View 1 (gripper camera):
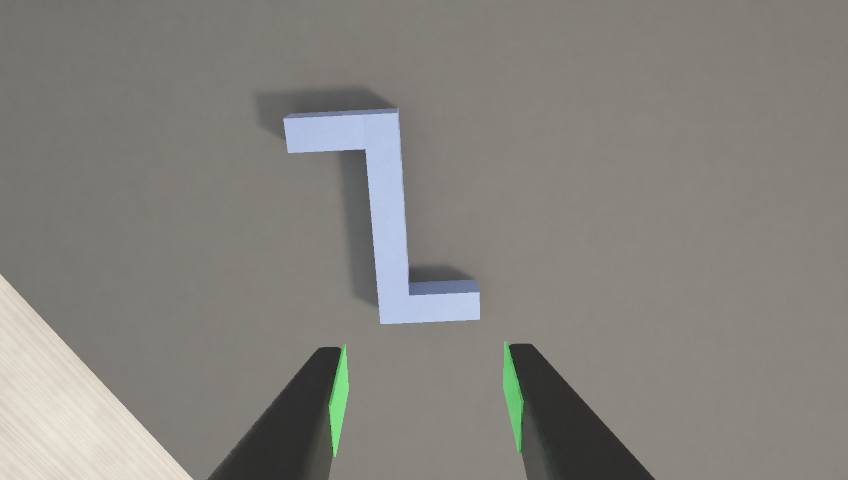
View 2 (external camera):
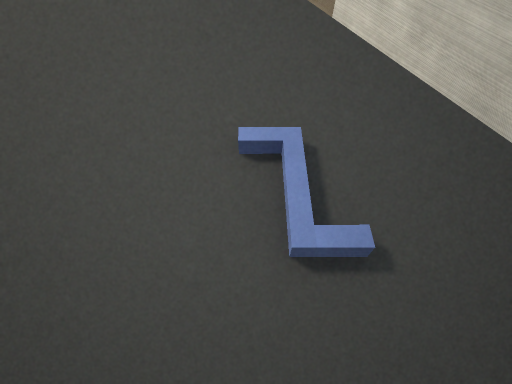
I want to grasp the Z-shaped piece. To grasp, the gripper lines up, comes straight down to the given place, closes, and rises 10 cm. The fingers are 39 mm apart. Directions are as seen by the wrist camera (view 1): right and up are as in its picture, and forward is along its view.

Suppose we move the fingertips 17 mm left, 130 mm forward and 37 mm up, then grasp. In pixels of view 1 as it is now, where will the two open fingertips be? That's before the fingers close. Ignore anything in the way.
[347, 228] and [429, 227]

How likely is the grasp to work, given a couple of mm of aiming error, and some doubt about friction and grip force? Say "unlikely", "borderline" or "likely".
borderline

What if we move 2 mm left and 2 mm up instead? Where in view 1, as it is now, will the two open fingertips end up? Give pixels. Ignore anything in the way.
[339, 359] and [495, 356]

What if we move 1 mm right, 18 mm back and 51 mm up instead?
[343, 151] and [521, 147]

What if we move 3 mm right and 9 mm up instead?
[360, 330] and [517, 327]

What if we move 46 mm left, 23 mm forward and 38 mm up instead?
[198, 216] and [334, 213]

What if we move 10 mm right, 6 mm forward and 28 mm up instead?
[387, 253] and [537, 250]

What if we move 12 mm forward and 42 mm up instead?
[353, 200] and [497, 197]

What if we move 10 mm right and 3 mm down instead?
[386, 377] and [543, 374]

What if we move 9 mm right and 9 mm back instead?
[381, 375] and [548, 372]
